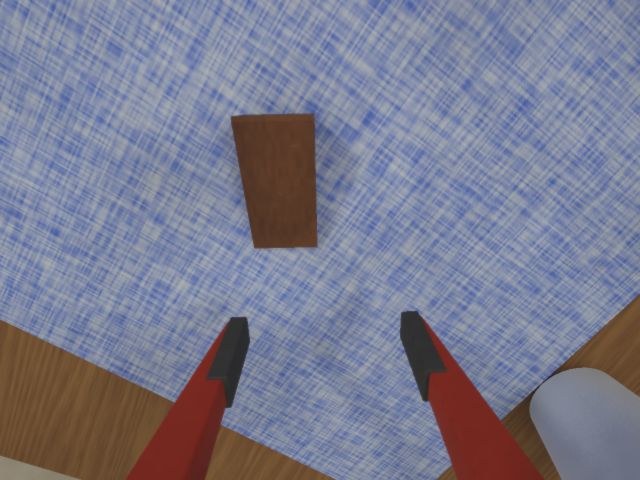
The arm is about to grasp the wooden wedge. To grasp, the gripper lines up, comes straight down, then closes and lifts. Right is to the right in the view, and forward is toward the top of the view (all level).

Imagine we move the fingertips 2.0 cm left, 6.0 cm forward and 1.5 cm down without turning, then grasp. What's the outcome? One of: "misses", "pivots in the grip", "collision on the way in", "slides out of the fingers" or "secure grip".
misses

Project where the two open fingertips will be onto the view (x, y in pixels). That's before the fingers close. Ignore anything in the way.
[195, 180] and [353, 175]

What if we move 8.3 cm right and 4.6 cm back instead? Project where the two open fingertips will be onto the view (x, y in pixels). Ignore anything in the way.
[433, 412] and [569, 407]
